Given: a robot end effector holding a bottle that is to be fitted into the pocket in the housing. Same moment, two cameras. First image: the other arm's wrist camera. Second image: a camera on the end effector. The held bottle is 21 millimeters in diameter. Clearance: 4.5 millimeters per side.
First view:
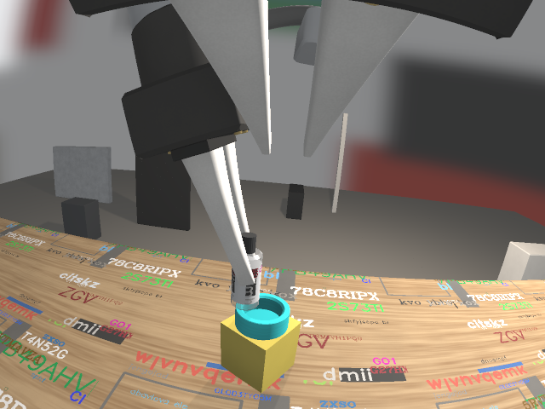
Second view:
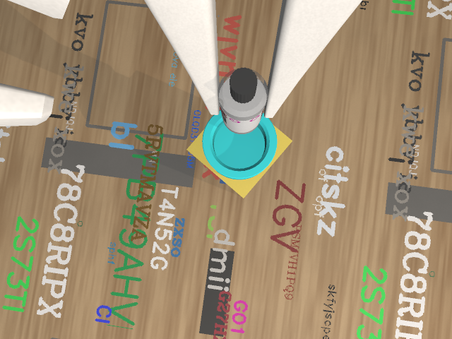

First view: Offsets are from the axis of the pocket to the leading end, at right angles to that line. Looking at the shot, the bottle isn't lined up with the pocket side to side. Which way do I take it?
Right
